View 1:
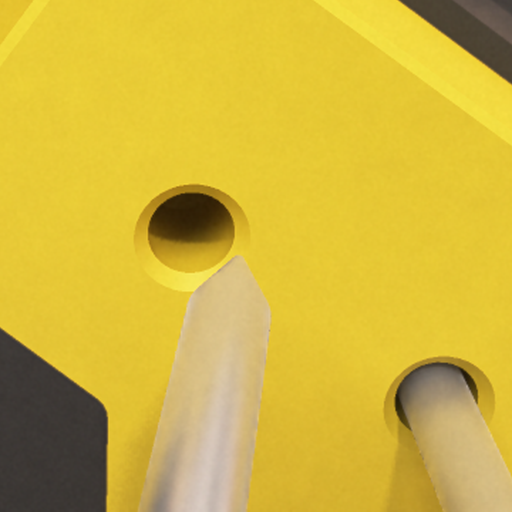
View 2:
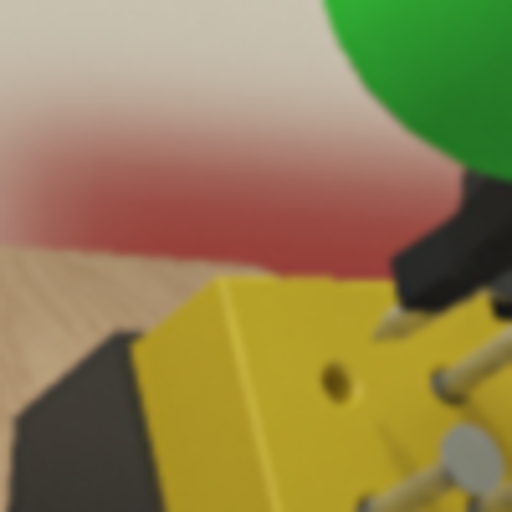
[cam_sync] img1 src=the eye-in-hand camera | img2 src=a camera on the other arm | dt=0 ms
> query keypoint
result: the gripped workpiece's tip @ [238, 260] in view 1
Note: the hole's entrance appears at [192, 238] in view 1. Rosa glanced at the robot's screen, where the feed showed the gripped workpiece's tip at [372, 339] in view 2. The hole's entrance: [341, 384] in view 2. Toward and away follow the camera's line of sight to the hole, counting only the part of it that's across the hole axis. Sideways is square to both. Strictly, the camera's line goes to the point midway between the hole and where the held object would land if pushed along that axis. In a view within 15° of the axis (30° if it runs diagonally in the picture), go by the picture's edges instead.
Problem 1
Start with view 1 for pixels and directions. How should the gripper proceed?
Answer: Swing the gripped workpiece's tail end 10° right, pivoting on its tip. Move the gripped workpiece 2.6 mm left and 2.2 mm to the far side. Then guide it straight in.
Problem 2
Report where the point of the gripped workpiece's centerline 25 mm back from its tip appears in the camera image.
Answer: [194, 499]
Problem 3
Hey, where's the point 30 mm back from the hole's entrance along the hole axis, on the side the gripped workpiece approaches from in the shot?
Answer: [234, 488]
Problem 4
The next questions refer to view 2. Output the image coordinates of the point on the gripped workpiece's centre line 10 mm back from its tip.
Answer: [407, 319]
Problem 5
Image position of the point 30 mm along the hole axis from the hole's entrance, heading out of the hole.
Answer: [461, 302]
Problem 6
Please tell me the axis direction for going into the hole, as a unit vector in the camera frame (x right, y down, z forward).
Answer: [-0.48, 0.41, 0.78]
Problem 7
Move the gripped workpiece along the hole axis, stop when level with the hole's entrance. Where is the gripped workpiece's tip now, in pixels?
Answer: [337, 364]
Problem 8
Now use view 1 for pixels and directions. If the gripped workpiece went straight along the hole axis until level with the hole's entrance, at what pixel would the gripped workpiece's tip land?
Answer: [224, 200]
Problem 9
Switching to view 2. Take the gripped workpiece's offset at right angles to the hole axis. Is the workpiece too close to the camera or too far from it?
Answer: Too far
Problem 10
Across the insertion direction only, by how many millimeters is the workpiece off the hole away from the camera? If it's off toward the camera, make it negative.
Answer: +1.7 mm
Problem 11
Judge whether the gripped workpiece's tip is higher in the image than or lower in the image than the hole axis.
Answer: higher
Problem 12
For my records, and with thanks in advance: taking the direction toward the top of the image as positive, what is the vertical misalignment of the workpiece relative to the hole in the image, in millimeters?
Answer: +3.0 mm
